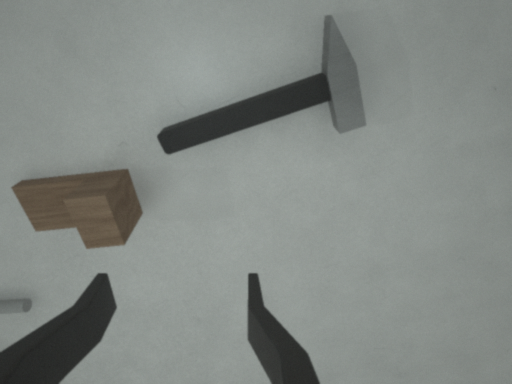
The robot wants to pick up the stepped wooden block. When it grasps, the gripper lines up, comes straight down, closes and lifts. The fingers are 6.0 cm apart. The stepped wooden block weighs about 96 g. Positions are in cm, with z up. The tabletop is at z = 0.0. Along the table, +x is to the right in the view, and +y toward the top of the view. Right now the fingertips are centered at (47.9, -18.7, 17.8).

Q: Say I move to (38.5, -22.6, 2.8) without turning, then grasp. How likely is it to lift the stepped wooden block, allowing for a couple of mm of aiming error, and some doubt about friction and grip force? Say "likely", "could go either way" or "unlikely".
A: could go either way
